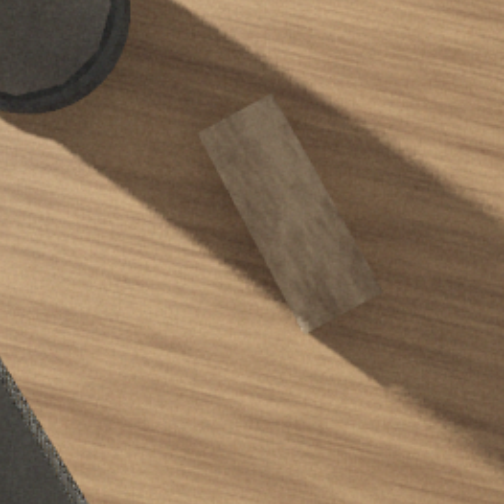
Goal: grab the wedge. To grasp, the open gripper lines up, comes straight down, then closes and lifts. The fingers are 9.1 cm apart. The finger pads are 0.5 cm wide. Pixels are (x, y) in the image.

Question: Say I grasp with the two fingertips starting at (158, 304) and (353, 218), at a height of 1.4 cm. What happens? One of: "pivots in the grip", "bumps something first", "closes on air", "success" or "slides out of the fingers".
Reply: success
